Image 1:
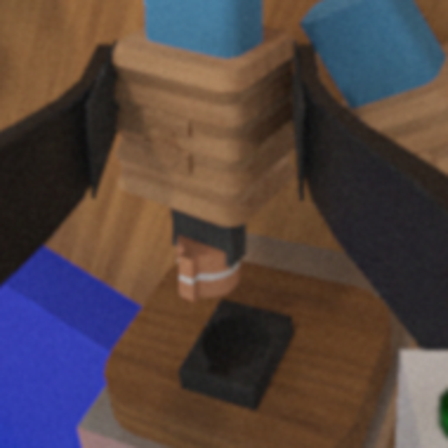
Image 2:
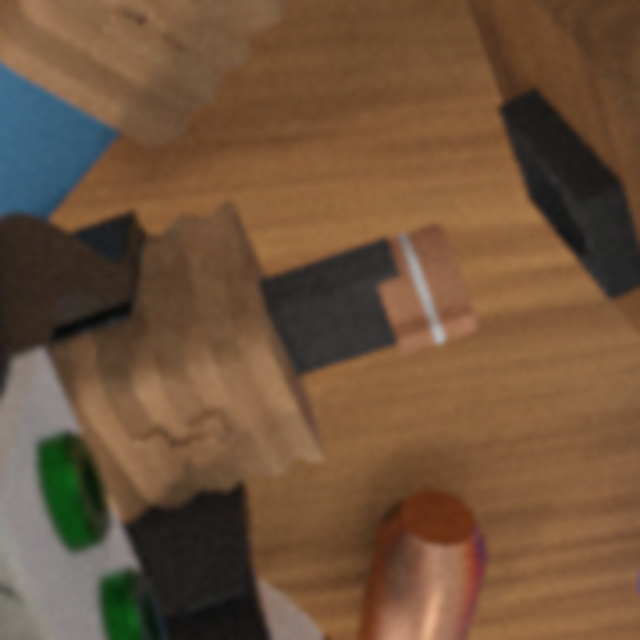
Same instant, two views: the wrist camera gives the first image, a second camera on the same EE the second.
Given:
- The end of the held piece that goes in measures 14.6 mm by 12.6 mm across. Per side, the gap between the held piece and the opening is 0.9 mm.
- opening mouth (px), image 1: [236, 340]
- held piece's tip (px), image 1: [209, 278]
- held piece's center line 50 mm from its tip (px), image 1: [204, 55]
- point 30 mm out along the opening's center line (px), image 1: [216, 223]
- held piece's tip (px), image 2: [456, 269]
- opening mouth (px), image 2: [551, 202]
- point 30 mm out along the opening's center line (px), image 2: [327, 315]
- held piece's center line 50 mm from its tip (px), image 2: [85, 394]
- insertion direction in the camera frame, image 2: [0.89, -0.46, -0.08]
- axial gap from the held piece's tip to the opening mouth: 13.1 mm
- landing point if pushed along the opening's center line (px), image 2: [552, 221]
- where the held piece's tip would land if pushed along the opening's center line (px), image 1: [218, 327]
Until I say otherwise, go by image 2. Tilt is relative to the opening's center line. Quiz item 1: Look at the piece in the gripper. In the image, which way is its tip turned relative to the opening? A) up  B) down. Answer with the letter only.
B
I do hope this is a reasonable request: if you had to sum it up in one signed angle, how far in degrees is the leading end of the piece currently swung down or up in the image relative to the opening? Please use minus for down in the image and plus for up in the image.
-8.0°
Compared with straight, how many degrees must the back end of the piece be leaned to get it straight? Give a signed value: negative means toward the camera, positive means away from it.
-2.6°
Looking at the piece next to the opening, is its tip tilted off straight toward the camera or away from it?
Its tip is tilted off toward the camera.
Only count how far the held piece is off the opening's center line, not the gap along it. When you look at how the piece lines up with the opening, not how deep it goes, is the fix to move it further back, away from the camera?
No
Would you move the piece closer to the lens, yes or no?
Yes
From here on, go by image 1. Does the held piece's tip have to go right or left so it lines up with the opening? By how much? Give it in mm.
right, 3.3 mm
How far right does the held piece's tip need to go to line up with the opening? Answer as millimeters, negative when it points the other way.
3.3
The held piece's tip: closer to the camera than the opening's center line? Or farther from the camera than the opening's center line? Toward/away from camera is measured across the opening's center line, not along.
farther
